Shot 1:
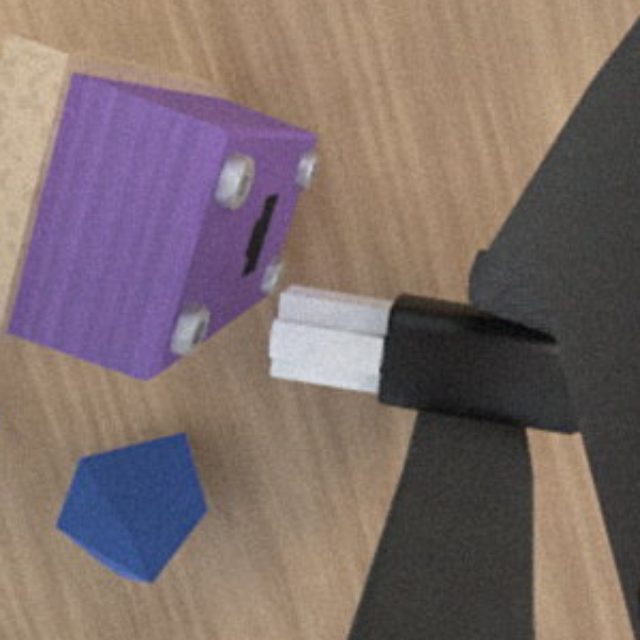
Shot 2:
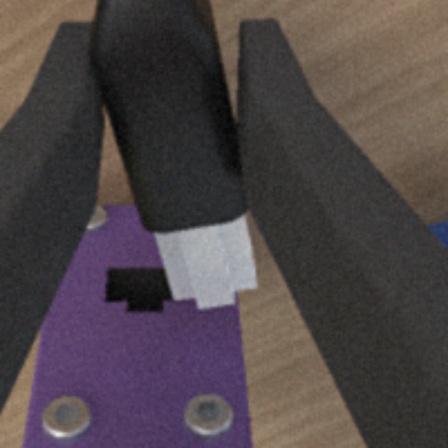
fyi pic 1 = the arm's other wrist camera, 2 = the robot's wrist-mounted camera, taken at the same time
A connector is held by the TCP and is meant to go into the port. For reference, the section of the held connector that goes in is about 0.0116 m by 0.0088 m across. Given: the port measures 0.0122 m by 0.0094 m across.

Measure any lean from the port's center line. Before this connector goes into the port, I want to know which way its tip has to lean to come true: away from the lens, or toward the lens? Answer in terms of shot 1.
Toward the lens
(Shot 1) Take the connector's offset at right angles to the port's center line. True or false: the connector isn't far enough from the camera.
True
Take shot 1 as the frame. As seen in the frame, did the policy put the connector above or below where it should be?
Below
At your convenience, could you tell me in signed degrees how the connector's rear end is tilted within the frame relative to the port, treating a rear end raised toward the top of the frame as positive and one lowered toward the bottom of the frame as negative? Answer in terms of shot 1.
+11°
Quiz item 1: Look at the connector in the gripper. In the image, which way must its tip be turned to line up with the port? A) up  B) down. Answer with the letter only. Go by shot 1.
A
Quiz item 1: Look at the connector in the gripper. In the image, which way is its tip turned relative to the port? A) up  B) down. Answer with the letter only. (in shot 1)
B
